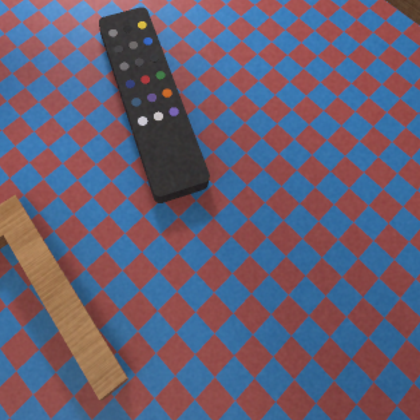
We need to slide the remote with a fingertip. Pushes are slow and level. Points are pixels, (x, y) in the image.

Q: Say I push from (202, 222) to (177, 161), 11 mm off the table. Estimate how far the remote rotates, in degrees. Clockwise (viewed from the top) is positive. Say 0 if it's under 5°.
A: 0
